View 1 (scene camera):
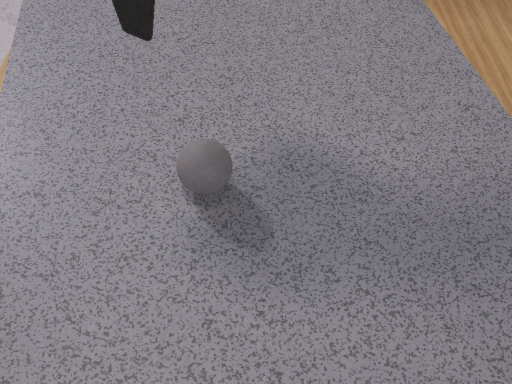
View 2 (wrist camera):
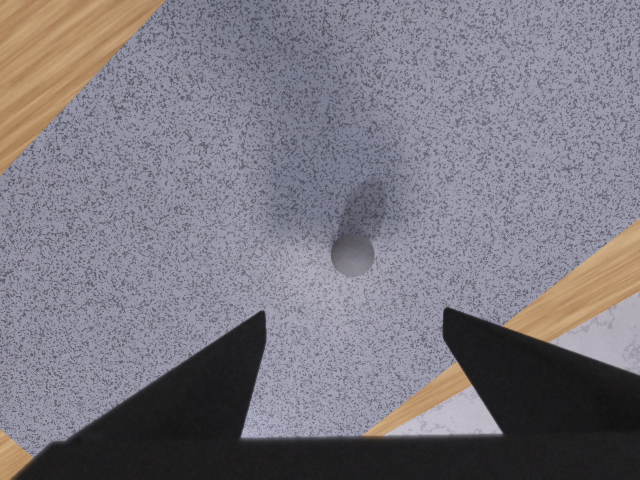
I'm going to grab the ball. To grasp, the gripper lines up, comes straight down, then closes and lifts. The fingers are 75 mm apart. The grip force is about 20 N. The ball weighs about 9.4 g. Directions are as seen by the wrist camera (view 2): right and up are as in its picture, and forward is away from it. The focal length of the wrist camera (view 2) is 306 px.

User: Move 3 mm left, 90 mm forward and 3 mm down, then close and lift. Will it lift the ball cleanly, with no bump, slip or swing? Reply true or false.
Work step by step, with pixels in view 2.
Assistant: Open fingertips: (283, 294) and (388, 293)
Their height above the table: 18 mm
Way in: clear.
Between the pads: nothing. They close 5 mm to the side of it.
Answer: false

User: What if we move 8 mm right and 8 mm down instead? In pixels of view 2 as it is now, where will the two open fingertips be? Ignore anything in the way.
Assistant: (285, 344) and (462, 341)

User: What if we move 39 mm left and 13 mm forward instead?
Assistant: (188, 318) and (348, 315)

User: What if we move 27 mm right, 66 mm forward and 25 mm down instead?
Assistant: (326, 335) and (443, 333)

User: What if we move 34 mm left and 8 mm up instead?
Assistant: (185, 306) and (361, 303)

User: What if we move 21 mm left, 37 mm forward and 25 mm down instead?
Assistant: (239, 352) and (377, 349)

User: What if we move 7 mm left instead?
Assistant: (250, 326) and (427, 322)

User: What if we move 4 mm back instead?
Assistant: (264, 328) and (446, 325)

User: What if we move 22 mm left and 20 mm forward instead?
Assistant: (228, 314) and (380, 311)
